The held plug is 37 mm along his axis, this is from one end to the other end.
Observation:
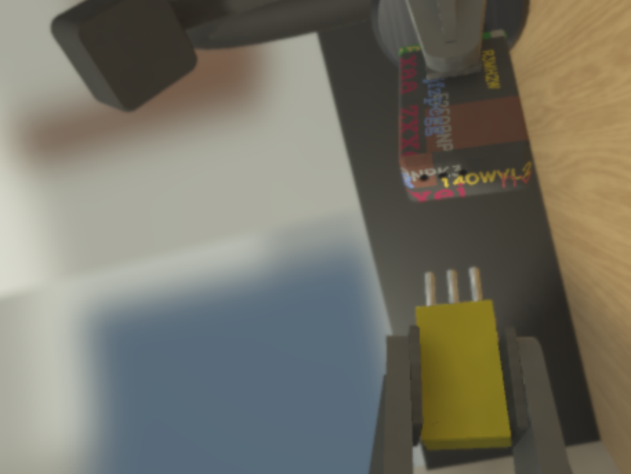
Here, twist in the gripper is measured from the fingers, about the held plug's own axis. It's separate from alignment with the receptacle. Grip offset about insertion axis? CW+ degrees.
-13°
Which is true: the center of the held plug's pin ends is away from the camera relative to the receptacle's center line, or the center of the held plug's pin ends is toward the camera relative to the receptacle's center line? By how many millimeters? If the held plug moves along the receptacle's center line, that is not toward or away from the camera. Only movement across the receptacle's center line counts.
0.2 mm away
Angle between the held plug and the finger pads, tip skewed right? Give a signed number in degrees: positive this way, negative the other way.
0
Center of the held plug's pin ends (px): (451, 272)
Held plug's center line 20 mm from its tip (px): (459, 356)
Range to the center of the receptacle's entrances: 14.9 cm
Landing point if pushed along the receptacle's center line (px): (444, 176)
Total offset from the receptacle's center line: 0.2 mm
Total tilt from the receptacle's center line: 2°
